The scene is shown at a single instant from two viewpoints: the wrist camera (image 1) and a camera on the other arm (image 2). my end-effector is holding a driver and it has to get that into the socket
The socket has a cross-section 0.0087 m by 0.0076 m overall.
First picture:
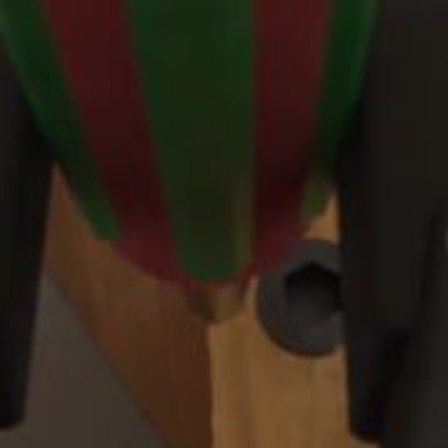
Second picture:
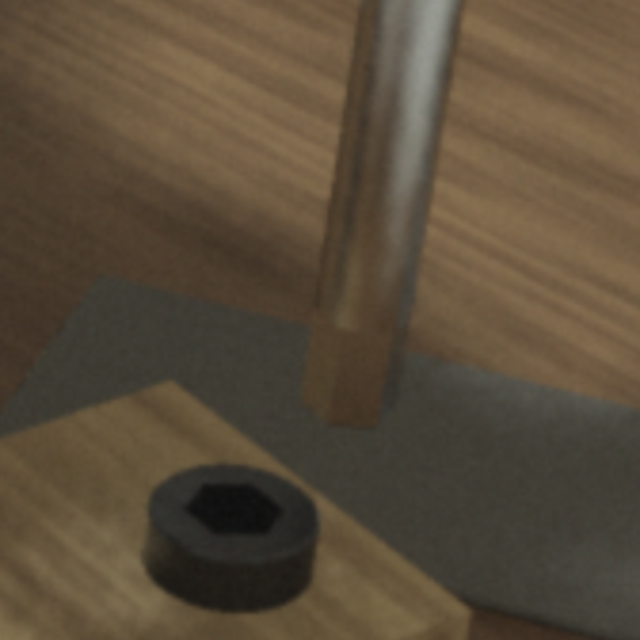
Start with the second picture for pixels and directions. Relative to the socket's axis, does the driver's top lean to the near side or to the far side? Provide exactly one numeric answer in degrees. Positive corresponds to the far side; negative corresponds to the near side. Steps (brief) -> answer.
Tip at (347, 408)
30 mm back along its center line: (397, 96)
If it were straight, that would be at (390, 98)
The difference has a component of 3.2 px to the far side
At about 5.73 px/mm, that's 3.2 / 5.73 = 0.6 mm
Its top leans asin(0.6 / 30) = 1° that way, so its tip points to the near side
So: +1
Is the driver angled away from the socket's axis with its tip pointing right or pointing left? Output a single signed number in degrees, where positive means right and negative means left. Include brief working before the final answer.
Tip at (347, 408)
30 mm back along its center line: (397, 96)
If it were straight, that would be at (390, 98)
The difference has a component of 6.7 px right
At about 12.29 px/mm, that's 6.7 / 12.29 = 0.5 mm
Its top leans asin(0.5 / 30) = 1° that way, so its tip points left
So: -1
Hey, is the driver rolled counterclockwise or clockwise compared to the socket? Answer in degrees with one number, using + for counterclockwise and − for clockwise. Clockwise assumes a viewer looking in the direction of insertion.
-4
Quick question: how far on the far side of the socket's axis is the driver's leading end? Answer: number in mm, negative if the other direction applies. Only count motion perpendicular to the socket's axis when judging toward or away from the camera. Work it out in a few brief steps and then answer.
The second picture: tip at (347, 408), socket at (234, 509)
The first picture: tip at (217, 294), socket at (313, 292)
Let g be the gap along the axis, d the offset away from the second picture's camera, and s the offset to the right in the second picture
s ≈ 8.4 mm
In the second picture it looks 9.8 mm out along the axis: 0.83 g + 0.56 d - 0.01 s = 9.8
In the first picture it looks -4.1 mm out along the axis: 0.24 g - 0.9 d + 0.36 s = -4.1
Solving: g = 5.6 mm, d = 9.4 mm
So: +9.4
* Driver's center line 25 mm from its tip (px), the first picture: (211, 242)
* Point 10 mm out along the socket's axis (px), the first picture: (319, 273)
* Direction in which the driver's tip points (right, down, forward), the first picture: [0.05, 0.42, 0.91]
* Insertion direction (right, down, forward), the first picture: [0.03, 0.42, 0.91]
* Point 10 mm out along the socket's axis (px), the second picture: (246, 410)
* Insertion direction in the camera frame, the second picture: [-0.09, 0.81, 0.58]
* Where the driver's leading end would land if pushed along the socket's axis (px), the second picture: (339, 462)
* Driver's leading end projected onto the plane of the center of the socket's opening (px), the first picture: (217, 304)
